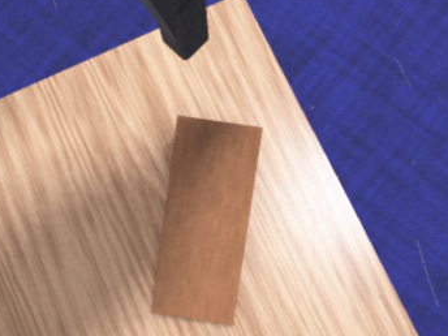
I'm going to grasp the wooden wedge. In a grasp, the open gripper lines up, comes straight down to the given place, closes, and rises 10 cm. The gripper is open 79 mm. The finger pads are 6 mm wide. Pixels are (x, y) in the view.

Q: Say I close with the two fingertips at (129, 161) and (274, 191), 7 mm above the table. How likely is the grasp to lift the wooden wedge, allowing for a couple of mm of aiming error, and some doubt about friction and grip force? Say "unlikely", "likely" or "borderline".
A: likely
